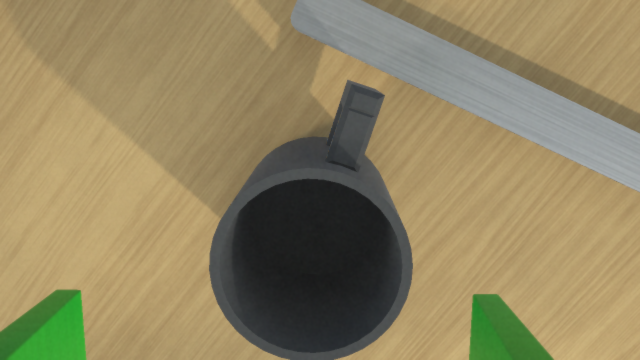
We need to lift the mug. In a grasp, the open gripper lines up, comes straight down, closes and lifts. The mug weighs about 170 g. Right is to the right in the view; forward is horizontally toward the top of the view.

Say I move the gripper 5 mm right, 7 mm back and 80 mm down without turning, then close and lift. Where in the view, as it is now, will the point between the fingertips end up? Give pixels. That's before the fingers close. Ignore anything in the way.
(313, 252)

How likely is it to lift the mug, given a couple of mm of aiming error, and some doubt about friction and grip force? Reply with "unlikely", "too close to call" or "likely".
too close to call

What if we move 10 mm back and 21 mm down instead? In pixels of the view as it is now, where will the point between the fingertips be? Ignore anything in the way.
(284, 346)

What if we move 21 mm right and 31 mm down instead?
(373, 290)

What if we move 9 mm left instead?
(229, 348)

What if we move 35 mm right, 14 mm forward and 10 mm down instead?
(448, 264)
